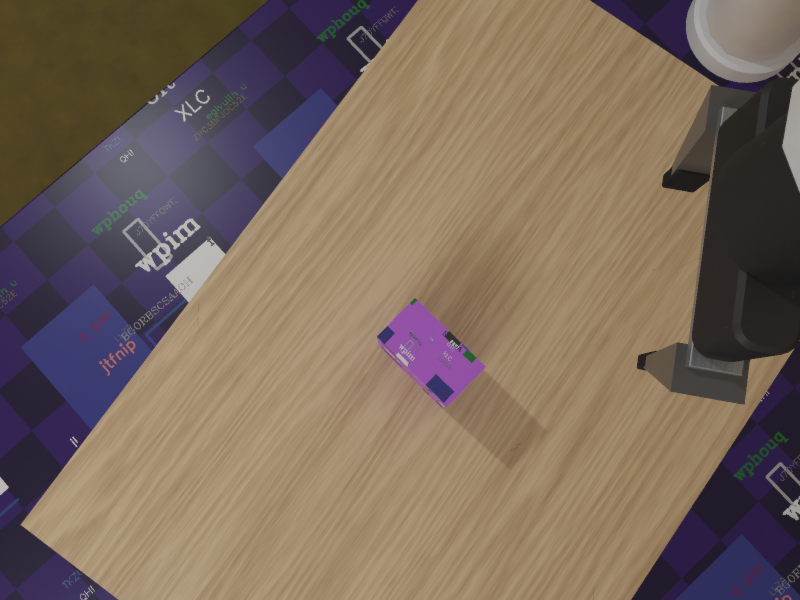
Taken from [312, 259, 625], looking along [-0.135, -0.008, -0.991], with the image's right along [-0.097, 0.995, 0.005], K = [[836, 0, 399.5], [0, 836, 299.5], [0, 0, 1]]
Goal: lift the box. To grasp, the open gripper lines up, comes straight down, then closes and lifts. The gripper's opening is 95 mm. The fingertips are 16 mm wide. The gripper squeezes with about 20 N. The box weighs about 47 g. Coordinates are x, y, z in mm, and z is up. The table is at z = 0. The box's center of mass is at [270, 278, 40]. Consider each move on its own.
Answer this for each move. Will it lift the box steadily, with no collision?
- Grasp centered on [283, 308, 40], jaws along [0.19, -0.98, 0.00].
No.
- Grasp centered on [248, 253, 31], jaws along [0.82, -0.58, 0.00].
Yes.
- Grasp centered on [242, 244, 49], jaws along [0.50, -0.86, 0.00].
No.
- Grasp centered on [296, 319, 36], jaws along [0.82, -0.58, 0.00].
No.
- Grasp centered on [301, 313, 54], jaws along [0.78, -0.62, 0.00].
No.
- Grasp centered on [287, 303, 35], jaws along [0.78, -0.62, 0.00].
Yes.
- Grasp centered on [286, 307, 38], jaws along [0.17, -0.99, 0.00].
No.
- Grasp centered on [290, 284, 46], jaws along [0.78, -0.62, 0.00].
Yes.
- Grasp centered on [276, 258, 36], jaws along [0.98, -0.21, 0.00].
Yes.
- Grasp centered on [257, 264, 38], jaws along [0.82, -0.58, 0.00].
Yes.
